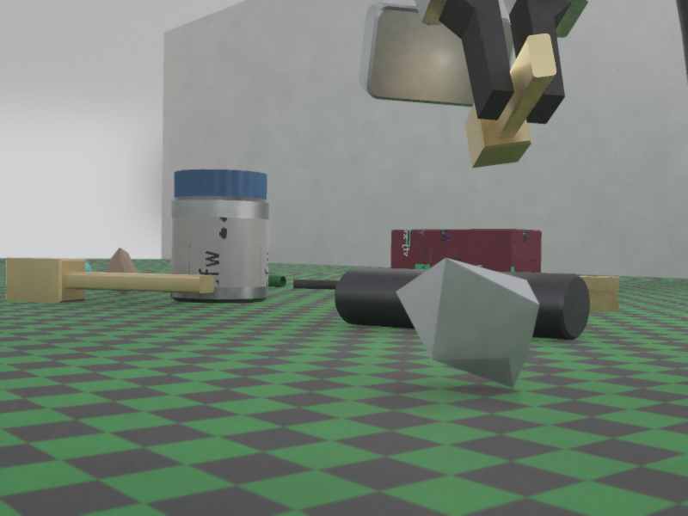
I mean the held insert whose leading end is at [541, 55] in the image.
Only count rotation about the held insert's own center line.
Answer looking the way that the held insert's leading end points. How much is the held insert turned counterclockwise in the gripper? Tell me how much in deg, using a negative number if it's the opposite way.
-9
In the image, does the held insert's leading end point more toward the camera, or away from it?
Toward
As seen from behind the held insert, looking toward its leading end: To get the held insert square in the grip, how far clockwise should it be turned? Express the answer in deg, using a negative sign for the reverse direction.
-9
